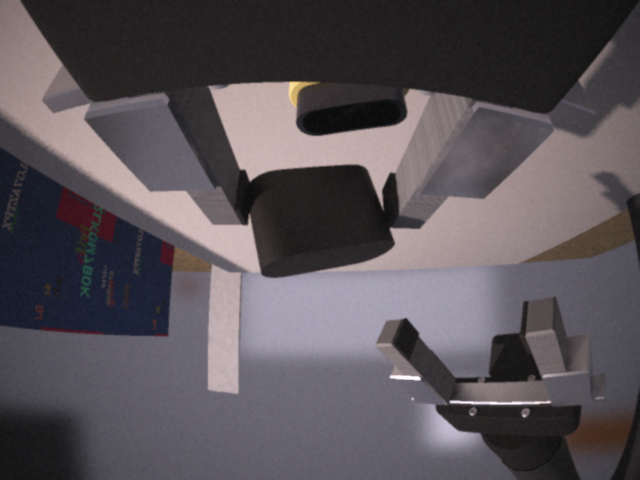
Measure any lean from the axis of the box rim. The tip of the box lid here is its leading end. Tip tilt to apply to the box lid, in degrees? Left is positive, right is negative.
-15°
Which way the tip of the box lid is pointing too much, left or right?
It points too much to the left.
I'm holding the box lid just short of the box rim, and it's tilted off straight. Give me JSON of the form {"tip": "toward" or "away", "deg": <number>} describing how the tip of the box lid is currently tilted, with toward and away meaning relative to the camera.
{"tip": "away", "deg": 4}
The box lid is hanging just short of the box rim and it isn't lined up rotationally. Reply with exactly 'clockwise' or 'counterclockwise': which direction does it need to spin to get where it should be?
counterclockwise
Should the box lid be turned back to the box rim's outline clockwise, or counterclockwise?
counterclockwise
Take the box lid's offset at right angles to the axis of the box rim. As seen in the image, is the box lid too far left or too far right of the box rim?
Too far left
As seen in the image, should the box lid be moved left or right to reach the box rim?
Right
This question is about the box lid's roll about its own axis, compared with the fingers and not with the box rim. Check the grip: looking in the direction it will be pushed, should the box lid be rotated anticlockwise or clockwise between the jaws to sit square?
It should be rotated anticlockwise between the jaws.
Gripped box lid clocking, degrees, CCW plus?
-12°
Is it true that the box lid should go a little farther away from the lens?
No
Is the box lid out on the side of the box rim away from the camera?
Yes
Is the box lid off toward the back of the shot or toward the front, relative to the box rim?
Toward the back
